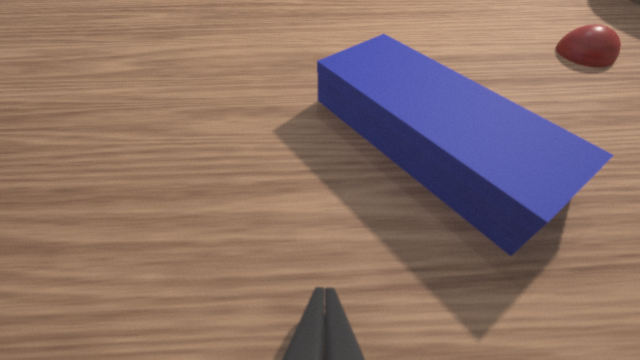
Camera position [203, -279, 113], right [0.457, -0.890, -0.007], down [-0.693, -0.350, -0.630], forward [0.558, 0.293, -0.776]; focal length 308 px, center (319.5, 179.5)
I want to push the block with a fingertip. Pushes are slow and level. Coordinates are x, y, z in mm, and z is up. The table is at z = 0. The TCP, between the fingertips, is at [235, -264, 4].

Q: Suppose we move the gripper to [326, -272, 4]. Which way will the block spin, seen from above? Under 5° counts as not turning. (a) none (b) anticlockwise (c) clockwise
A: a

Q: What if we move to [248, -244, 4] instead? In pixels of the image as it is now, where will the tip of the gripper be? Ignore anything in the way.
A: [295, 245]

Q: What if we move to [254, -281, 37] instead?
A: [411, 228]
